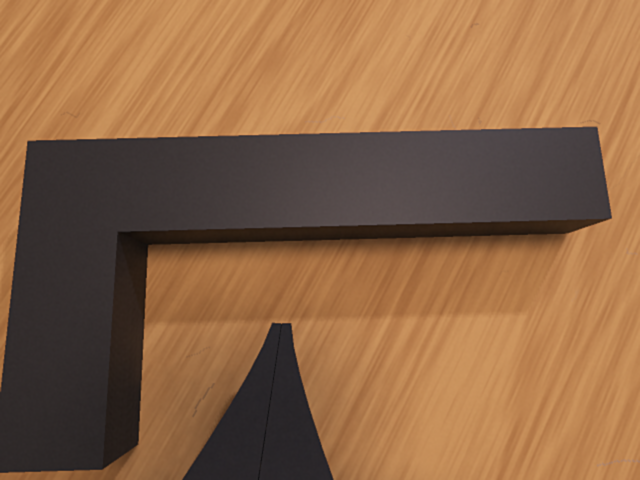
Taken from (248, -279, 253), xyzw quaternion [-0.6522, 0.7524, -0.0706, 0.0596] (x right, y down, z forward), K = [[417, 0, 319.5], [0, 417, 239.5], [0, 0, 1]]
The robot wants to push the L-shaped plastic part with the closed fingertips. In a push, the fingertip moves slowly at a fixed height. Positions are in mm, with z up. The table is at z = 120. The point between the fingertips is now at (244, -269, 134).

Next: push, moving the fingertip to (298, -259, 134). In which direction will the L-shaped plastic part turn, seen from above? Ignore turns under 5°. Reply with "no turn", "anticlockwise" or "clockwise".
no turn

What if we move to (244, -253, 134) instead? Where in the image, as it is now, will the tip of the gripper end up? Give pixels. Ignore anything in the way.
(227, 345)
